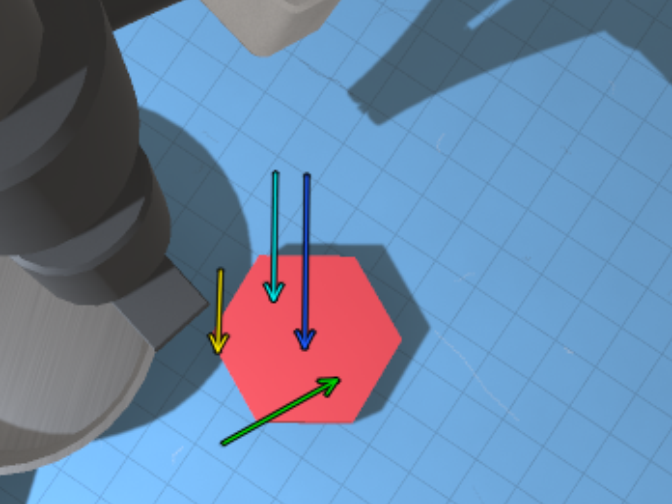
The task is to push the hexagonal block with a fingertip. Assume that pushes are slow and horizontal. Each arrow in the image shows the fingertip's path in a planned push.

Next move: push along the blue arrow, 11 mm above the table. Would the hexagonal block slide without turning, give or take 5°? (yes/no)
yes
